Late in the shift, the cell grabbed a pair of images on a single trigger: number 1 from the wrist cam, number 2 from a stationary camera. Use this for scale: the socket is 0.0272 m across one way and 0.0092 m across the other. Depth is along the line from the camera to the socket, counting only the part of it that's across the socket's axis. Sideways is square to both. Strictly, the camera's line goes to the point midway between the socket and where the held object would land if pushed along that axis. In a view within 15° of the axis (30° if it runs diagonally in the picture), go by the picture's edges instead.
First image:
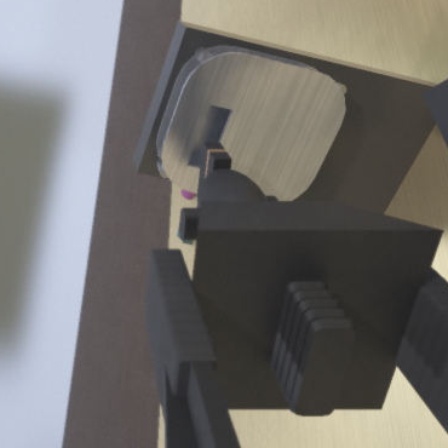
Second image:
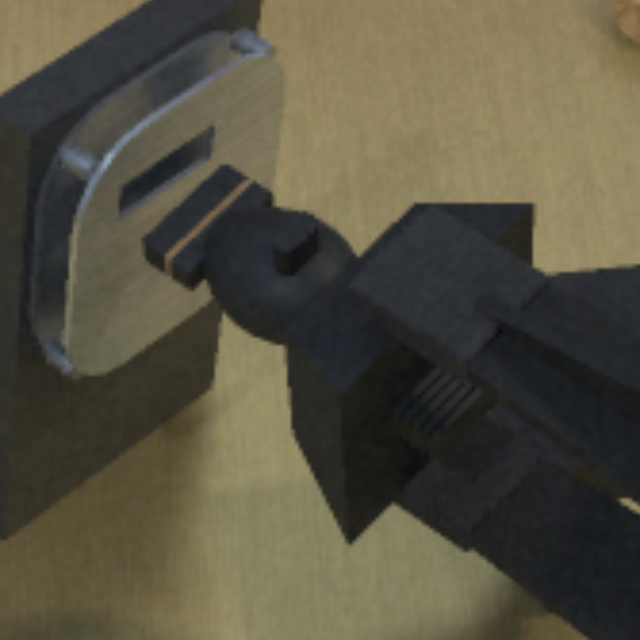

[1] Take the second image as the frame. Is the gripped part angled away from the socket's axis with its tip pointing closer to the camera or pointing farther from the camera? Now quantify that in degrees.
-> 0°
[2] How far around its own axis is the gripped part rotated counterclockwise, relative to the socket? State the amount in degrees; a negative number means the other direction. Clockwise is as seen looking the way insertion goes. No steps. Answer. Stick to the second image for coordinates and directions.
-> 14
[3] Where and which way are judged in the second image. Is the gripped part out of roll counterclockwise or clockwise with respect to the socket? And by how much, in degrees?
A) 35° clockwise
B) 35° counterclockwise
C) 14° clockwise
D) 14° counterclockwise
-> D
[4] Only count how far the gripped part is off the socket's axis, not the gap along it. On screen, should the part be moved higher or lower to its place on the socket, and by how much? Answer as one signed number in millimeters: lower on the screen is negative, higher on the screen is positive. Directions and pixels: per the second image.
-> +4.2 mm
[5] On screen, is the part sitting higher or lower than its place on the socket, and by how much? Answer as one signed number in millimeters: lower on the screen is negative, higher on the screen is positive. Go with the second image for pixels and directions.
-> -4.2 mm
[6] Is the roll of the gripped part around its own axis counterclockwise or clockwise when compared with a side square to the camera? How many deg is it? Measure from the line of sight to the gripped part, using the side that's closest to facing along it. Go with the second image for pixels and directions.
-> Clockwise, 28°
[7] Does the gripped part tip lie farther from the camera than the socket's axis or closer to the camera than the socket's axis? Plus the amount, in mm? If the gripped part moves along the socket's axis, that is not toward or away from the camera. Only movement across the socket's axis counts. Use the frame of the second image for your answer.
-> Closer, 6.5 mm
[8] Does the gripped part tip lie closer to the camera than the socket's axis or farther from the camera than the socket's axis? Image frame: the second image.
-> Closer
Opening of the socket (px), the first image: (209, 138)
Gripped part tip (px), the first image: (207, 169)
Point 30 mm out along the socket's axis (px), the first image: (240, 185)
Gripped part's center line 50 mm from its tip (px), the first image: (272, 283)
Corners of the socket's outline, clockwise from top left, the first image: (210, 104), (233, 110), (209, 170), (187, 165)
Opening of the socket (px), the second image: (166, 172)
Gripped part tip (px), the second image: (183, 210)
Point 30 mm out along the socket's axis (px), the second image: (284, 249)
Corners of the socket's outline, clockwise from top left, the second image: (120, 187), (215, 123), (211, 158), (117, 222)
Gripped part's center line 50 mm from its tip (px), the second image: (388, 344)
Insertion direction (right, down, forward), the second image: [-0.69, -0.51, 0.51]
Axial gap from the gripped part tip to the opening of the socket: 10.9 mm
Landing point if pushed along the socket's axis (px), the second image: (141, 182)
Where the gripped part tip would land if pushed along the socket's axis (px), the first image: (198, 153)
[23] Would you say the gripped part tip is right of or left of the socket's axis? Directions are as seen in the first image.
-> Left
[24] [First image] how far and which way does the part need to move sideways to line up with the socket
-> 6.8 mm right
